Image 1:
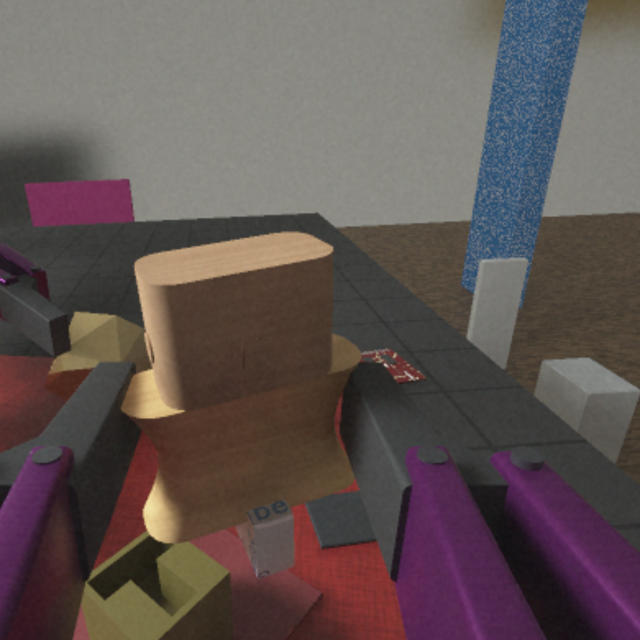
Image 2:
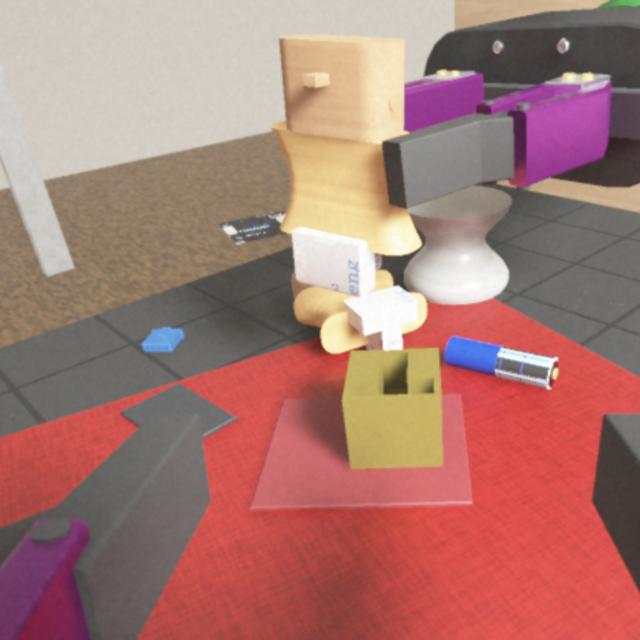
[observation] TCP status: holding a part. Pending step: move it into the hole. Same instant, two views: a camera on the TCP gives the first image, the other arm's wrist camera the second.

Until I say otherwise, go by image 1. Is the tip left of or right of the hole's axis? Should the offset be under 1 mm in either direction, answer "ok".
Right

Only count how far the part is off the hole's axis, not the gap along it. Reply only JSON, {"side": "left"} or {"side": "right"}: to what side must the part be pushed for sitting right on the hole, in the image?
{"side": "left"}

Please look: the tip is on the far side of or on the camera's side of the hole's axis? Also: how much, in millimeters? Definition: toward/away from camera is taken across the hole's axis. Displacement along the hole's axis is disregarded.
Camera's side, 12.7 mm

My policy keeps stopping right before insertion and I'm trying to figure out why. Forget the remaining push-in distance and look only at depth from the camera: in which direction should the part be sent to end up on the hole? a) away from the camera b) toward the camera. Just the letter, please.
a

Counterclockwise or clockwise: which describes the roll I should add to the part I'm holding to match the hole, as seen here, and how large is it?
Counterclockwise, 29°.

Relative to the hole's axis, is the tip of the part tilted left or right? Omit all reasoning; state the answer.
Right

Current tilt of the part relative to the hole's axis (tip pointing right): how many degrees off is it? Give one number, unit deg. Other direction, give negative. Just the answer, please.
2

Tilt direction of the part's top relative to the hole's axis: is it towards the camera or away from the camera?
Towards

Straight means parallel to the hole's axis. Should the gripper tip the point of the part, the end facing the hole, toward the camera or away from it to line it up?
Toward the camera
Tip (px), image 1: [256, 533]
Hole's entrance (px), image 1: [153, 577]
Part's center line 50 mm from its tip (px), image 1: [244, 383]
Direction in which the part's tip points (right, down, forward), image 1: [0.07, 0.88, 0.46]
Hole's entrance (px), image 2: [393, 372]
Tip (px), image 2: [350, 277]
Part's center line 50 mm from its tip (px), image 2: [344, 141]
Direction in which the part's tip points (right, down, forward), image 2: [-0.01, 0.84, 0.55]
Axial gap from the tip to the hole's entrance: 25.7 mm
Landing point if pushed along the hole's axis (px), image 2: [356, 335]
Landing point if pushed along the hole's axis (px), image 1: [258, 596]

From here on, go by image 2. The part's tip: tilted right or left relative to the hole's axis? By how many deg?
Left, 3°

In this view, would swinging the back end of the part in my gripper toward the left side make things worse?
No
